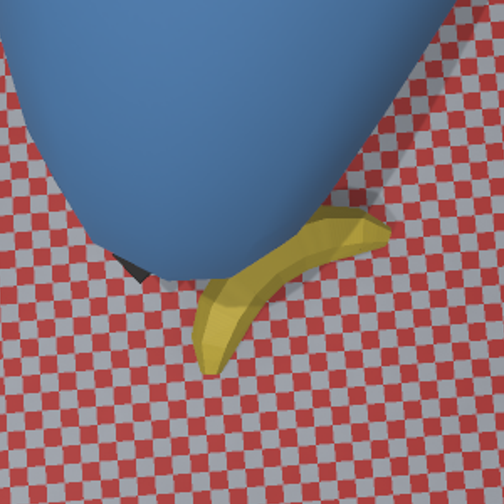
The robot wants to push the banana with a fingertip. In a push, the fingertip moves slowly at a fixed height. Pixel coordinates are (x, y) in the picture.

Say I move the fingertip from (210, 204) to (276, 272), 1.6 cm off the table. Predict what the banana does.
It slides along with almost no turn.
